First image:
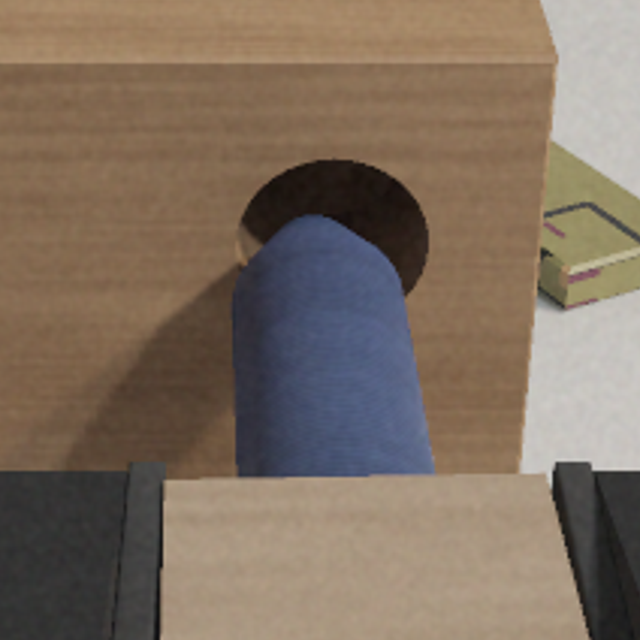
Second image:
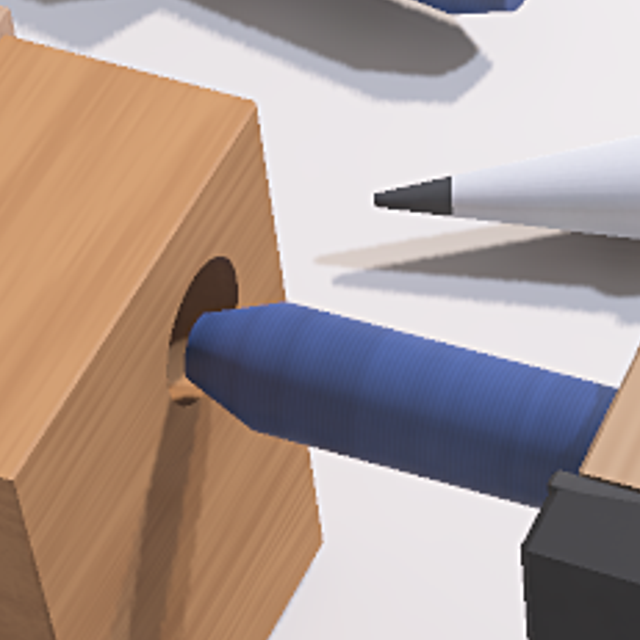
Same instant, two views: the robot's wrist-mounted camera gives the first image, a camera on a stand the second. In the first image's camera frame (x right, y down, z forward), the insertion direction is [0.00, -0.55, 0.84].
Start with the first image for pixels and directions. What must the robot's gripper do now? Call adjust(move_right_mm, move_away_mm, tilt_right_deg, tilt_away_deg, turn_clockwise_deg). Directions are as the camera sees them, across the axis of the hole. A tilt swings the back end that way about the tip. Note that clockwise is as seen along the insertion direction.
adjust(1.4, -0.4, -2, 0, 0)
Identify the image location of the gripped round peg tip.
[312, 253]
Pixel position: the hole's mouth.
[332, 246]
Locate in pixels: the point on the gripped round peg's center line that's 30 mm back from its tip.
[339, 519]
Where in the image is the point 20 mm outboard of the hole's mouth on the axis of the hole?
[342, 407]
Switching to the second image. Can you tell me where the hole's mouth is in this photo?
[203, 331]
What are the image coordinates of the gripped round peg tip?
[199, 347]
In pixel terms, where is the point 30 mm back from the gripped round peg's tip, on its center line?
[526, 435]
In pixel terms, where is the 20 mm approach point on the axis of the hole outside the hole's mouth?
[416, 393]
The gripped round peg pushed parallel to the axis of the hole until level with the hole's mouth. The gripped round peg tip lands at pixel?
[196, 346]
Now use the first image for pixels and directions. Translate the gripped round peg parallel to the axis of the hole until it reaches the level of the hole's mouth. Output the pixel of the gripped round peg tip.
[312, 252]
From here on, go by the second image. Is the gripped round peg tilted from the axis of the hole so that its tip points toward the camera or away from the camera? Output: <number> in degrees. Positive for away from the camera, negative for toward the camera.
-1.3
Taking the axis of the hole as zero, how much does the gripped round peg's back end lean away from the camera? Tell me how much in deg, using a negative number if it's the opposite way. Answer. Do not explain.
1.3
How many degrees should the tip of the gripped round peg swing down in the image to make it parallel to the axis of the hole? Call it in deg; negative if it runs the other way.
-1.1
